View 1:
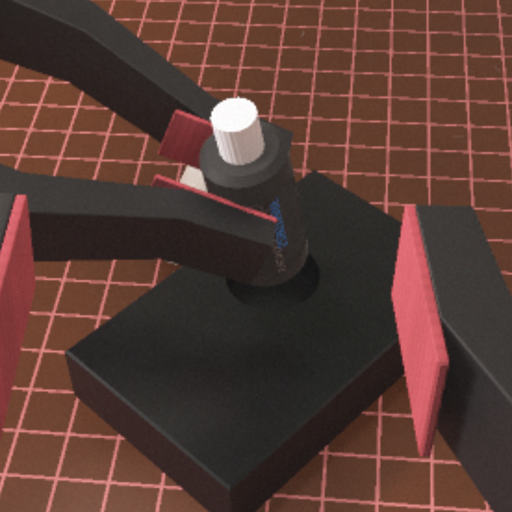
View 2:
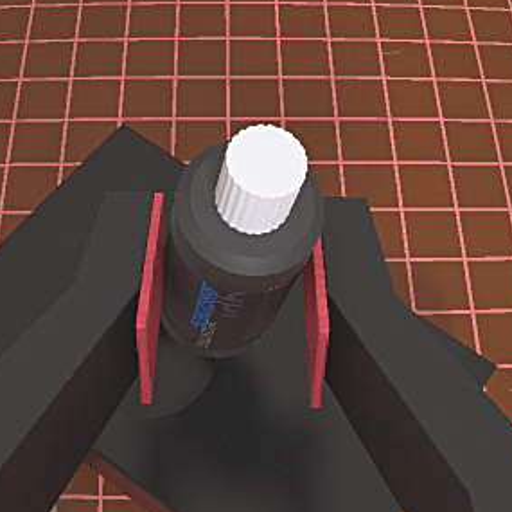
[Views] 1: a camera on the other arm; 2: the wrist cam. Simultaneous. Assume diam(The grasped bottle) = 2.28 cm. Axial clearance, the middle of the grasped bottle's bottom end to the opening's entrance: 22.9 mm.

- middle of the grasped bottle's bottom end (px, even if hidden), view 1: x=268, y=257
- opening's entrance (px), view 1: x=272, y=274
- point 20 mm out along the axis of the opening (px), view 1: x=272, y=228
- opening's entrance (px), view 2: x=148, y=354
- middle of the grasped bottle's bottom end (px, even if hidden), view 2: x=214, y=303
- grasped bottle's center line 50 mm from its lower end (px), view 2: x=257, y=187
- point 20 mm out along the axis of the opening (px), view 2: x=140, y=313
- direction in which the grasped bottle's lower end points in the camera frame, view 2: [-0.18, 0.40, 0.90]
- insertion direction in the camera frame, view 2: [-0.05, 0.52, 0.85]
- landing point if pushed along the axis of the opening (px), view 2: x=215, y=351
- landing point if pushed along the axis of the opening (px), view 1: x=270, y=310
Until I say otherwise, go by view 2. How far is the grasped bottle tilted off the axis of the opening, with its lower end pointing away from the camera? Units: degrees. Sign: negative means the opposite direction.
8
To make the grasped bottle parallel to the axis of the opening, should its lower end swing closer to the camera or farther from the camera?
closer
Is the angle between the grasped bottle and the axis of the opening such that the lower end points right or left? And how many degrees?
left, 7°
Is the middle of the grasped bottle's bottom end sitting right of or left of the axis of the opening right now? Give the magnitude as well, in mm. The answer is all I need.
right, 14.5 mm
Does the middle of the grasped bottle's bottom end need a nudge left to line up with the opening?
yes
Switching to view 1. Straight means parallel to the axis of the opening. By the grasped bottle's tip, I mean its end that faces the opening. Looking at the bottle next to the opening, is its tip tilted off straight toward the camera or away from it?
Its tip is tilted off away from the camera.
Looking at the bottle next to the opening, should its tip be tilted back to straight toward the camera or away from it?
Its tip should be tilted back toward the camera.
